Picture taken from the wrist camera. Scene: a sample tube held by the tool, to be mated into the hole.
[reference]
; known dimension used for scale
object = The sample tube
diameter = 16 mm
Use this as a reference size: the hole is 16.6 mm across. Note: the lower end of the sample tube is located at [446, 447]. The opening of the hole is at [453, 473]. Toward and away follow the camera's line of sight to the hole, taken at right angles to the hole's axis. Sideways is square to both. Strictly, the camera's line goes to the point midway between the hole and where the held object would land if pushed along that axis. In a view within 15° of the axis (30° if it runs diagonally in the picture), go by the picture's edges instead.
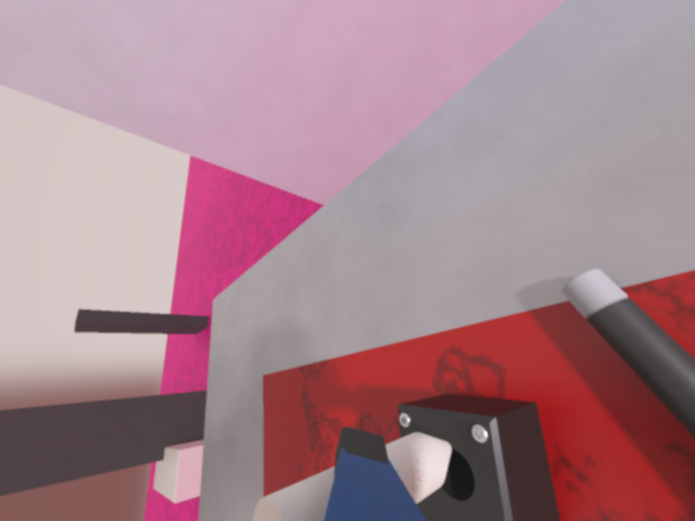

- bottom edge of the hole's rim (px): [466, 500]
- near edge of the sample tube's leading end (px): [450, 445]
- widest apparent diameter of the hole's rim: 57 px
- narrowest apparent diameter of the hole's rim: 35 px
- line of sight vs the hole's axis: 37°
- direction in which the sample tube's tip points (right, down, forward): [0.74, 0.13, 0.66]
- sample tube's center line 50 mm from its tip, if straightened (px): [337, 493]
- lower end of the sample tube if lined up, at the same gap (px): [441, 479]
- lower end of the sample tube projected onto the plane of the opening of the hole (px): [458, 442]

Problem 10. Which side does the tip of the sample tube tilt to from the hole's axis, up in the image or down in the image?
up

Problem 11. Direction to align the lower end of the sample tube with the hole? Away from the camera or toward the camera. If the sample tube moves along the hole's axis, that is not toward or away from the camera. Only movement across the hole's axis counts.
away
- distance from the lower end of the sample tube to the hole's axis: 11.3 mm
